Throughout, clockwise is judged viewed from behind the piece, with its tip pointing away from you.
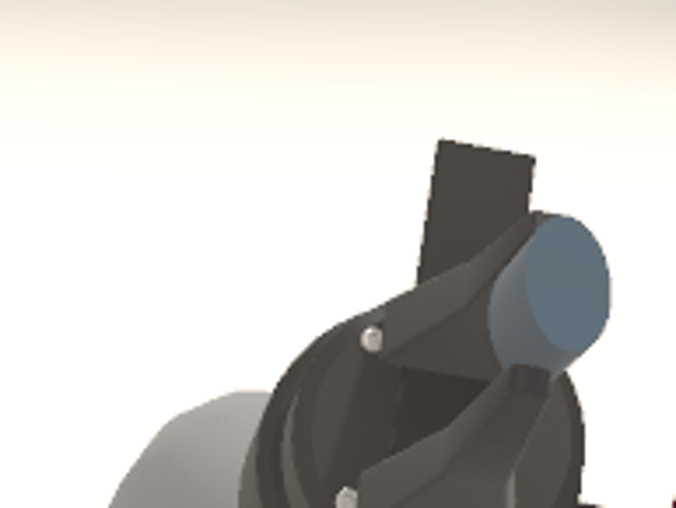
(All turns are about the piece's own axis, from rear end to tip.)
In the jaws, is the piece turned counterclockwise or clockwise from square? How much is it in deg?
Clockwise, 15°
